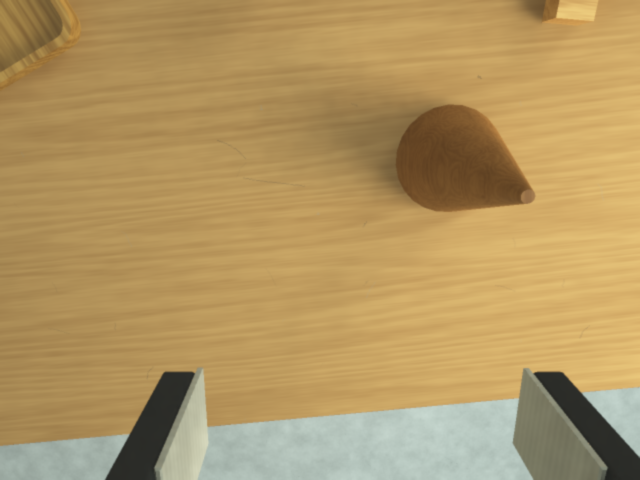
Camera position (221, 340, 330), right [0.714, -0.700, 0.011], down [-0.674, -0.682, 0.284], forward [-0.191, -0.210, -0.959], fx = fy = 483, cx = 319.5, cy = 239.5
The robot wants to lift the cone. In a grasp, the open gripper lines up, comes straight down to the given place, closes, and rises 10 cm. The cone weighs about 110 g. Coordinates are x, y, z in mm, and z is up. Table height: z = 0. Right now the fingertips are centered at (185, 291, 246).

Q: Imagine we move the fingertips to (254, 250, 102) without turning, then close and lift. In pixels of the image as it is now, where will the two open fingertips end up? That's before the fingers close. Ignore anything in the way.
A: (431, 186) and (562, 187)

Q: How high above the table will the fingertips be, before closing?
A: 102 mm

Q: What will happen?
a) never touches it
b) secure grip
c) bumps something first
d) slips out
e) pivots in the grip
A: b

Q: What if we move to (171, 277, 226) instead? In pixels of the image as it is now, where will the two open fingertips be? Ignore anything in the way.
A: (224, 426) and (473, 426)

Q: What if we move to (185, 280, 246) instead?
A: (245, 437) and (548, 437)

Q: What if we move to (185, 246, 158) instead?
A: (338, 339) and (497, 339)
